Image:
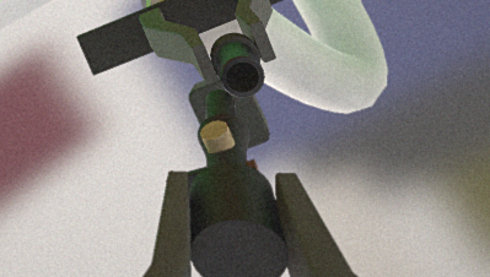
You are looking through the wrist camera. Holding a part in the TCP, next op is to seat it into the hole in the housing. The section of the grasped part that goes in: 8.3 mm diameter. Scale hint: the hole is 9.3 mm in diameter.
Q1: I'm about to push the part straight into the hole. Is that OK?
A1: Not yet. Swing the part's back end 4° right and 11° towards the camera, pivoting on its tip. Shift the part 8 mm right and 4 mm towards the camera. Then slide it straight in.

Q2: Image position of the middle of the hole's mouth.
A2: [242, 77]

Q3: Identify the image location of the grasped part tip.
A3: [219, 101]

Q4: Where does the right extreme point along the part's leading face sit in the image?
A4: [232, 98]

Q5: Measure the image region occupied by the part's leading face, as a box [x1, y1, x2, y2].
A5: [205, 89, 233, 112]

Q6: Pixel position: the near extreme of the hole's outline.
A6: [238, 62]

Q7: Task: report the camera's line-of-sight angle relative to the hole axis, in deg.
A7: 20°

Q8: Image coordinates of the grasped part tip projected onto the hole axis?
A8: [244, 82]

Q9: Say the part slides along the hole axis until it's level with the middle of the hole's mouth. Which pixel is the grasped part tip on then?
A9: [217, 95]

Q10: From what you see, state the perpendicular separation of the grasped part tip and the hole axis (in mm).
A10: 9 mm
